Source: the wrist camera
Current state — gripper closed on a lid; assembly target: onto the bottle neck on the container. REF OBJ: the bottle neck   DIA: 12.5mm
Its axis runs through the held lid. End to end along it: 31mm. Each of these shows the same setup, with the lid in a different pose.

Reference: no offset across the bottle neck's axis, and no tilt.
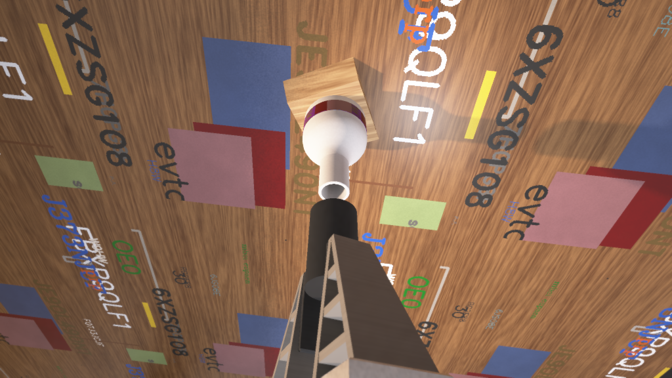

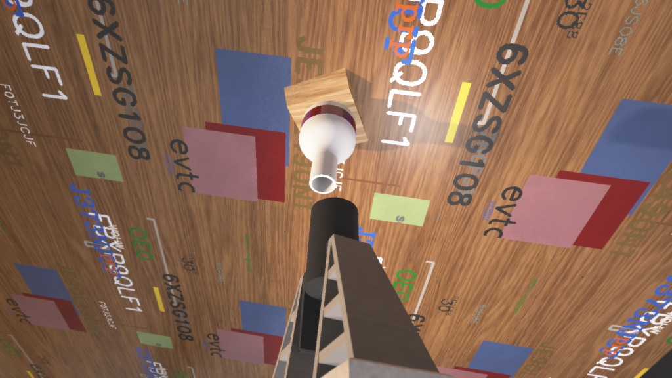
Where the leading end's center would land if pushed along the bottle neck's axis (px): [337, 162]

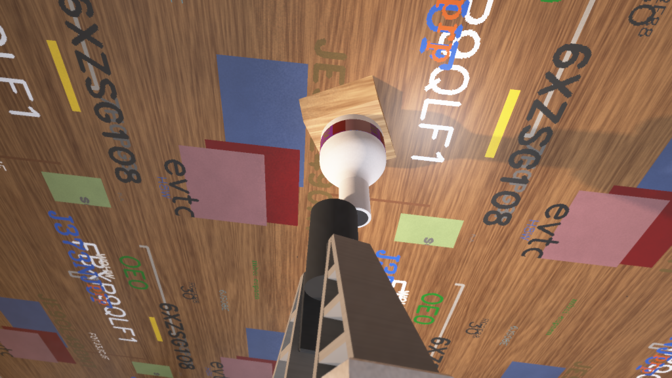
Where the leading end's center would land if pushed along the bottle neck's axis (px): [334, 213]

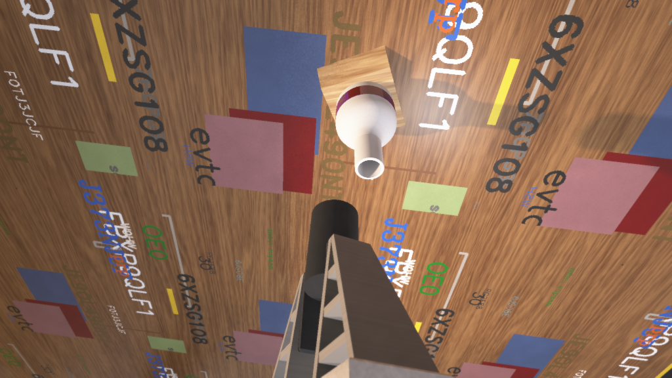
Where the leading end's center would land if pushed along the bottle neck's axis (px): [336, 171]

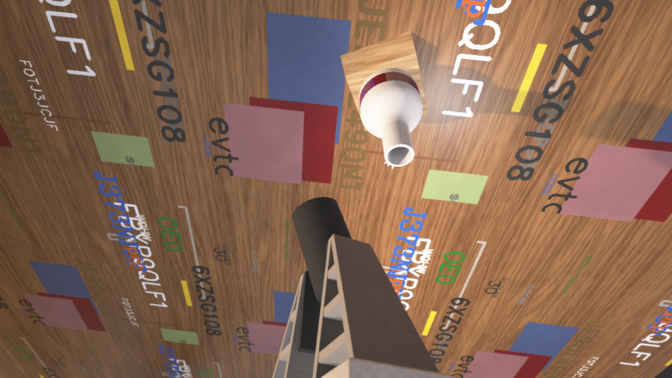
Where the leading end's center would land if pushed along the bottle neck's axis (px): [318, 159]

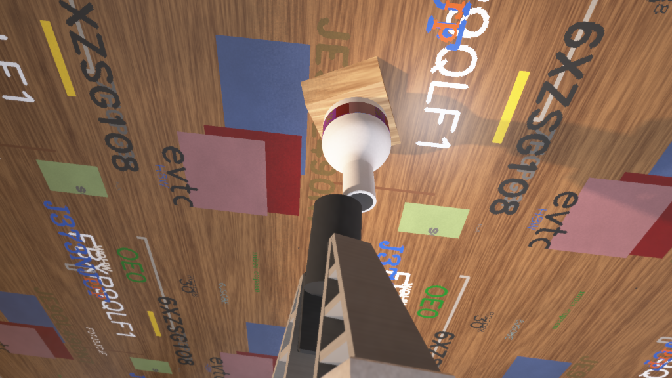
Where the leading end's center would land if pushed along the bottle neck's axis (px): [338, 202]
